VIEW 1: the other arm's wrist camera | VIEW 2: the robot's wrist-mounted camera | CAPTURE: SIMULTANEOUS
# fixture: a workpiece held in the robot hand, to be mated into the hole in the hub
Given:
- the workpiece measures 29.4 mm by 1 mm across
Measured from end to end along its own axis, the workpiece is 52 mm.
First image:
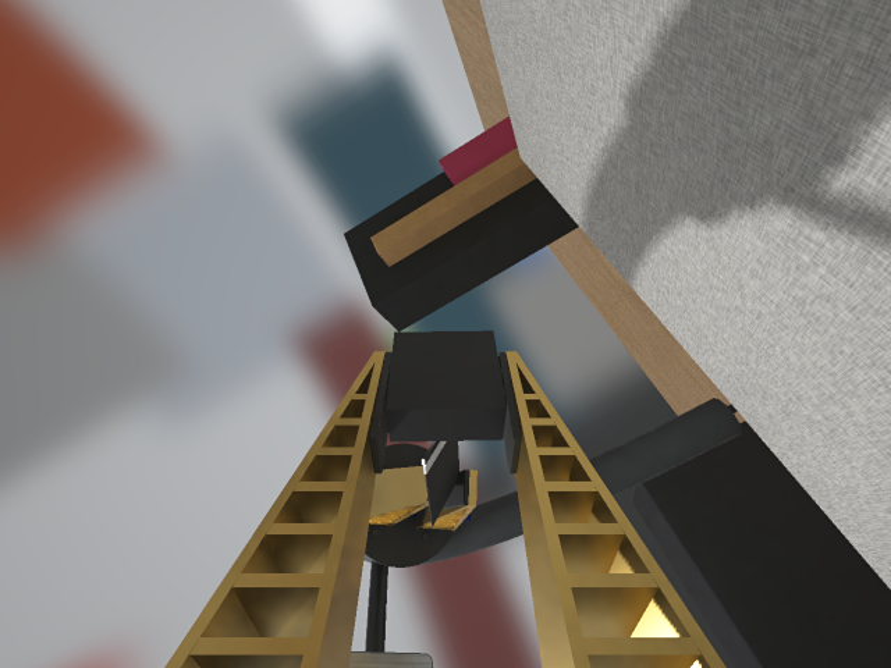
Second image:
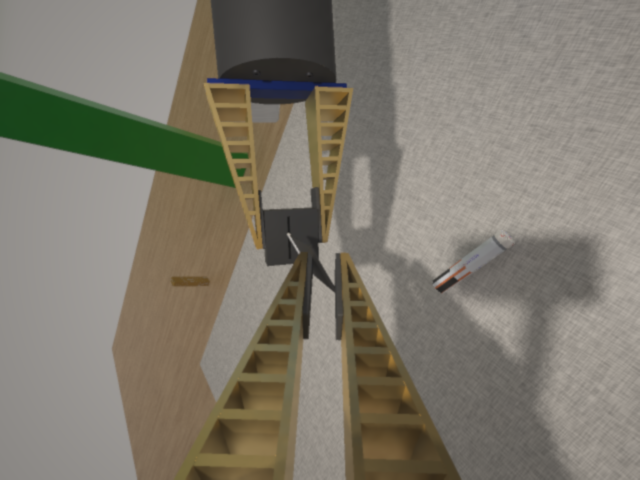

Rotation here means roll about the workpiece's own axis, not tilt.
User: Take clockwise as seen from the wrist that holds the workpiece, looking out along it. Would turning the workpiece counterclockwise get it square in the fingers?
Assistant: no
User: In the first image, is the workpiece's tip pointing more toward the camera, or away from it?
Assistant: toward
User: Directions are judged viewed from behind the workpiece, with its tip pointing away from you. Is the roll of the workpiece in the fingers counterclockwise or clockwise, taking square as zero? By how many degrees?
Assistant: counterclockwise, 31.2°
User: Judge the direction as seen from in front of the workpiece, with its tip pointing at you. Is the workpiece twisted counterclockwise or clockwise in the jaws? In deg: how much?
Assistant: clockwise, 31.2°
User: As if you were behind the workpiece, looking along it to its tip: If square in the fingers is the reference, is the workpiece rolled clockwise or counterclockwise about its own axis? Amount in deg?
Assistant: counterclockwise, 31.2°
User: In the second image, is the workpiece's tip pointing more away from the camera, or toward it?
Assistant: away
